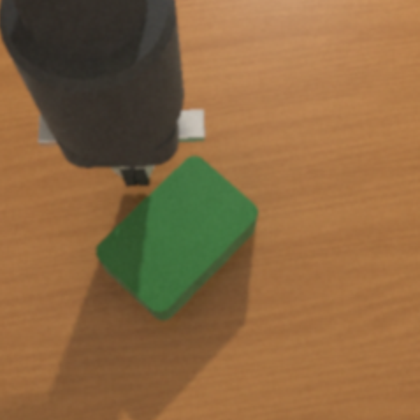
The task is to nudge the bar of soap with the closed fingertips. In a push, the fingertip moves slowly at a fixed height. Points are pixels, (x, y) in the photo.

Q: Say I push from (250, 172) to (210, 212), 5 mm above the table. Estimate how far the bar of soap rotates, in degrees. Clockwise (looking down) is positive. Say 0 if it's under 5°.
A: 0
